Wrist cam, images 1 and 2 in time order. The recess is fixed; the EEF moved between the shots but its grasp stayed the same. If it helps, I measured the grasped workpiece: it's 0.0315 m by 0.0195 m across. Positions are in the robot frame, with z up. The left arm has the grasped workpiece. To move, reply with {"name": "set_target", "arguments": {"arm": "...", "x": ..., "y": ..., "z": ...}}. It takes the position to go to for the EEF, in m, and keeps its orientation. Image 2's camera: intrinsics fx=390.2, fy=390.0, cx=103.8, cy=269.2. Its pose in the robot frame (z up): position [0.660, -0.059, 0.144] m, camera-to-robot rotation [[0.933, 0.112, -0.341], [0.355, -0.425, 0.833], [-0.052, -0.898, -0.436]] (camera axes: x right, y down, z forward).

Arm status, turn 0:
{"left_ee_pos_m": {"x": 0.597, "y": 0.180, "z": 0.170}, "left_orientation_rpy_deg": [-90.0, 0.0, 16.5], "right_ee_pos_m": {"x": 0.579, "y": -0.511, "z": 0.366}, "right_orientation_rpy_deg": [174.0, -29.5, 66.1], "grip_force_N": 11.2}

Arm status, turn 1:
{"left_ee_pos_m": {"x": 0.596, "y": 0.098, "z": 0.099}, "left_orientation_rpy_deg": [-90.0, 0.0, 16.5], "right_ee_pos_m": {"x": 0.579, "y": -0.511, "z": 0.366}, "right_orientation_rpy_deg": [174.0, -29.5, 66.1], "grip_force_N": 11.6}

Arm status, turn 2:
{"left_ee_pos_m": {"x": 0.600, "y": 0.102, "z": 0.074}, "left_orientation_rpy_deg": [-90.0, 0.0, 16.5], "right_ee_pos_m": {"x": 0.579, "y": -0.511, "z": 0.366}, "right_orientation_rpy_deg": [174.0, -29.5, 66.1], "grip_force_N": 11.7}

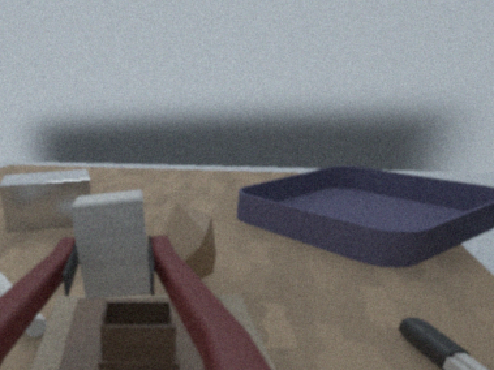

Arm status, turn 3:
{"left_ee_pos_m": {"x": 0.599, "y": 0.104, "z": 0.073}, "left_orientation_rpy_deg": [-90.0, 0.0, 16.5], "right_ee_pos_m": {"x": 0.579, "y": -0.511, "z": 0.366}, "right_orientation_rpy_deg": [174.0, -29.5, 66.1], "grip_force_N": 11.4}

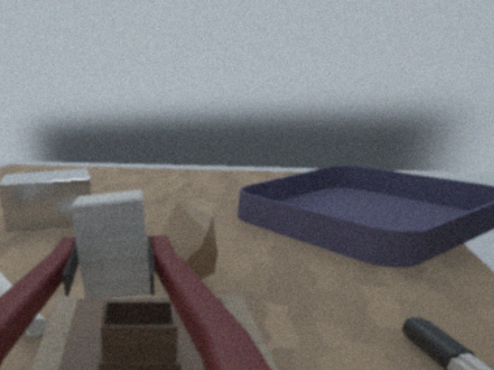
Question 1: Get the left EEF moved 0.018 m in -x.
{"name": "set_target", "arguments": {"arm": "left", "x": 0.581, "y": 0.104, "z": 0.073}}
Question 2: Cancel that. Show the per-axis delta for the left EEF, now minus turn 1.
{"x": 0.003, "y": 0.006, "z": -0.026}
